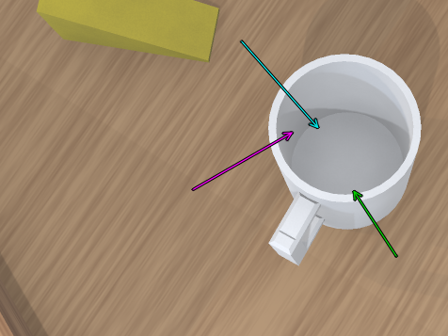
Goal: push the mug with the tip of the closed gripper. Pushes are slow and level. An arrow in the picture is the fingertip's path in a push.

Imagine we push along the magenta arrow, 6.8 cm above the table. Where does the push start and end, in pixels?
From (192, 189) to (291, 132)

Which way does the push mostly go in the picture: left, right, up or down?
right

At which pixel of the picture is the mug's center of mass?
(340, 162)

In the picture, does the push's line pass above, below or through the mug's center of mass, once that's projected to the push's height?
Above it

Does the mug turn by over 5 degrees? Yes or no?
Yes
